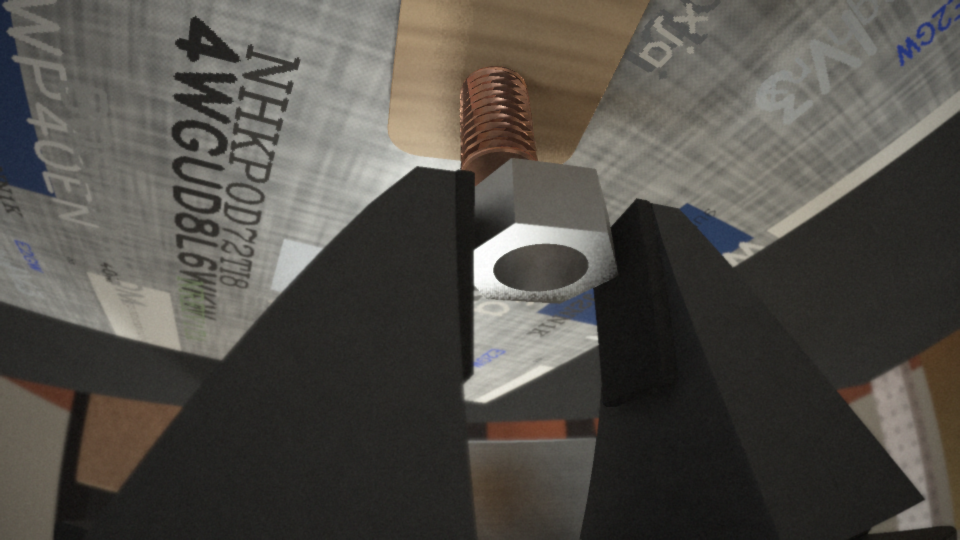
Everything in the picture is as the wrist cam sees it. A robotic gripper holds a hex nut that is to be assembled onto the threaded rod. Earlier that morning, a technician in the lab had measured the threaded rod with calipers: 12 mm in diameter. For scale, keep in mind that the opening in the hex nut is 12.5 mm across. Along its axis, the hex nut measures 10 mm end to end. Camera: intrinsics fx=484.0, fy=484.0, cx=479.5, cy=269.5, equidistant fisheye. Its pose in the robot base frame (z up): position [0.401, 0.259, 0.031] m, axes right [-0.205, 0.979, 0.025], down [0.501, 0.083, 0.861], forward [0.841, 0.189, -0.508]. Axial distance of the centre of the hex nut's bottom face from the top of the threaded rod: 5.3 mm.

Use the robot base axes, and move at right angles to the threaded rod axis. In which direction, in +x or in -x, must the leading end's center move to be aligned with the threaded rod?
+x
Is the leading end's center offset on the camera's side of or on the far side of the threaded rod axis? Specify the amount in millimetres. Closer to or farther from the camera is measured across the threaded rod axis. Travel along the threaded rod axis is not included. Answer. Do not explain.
Far side, 0.8 mm
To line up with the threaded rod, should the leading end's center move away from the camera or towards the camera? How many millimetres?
Towards, 0.8 mm
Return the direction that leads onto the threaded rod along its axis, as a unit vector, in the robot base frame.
[0.00, 0.00, -1.00]
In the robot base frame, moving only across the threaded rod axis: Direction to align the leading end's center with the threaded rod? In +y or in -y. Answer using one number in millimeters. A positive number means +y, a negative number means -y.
-4.7
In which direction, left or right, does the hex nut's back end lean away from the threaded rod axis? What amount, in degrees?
Left, 1 degree
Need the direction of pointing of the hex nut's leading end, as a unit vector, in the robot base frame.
[-0.02, 0.02, -1.00]
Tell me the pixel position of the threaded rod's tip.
(500, 177)
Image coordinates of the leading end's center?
(535, 206)
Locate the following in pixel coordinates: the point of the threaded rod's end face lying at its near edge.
(496, 150)
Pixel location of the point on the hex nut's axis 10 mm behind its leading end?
(540, 268)
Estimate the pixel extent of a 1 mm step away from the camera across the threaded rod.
4.5
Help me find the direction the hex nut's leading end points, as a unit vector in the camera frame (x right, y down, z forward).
[0.00, -0.87, 0.49]
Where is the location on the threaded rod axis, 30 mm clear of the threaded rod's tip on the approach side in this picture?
(512, 376)
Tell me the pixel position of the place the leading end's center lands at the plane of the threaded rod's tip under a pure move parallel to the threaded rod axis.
(532, 178)
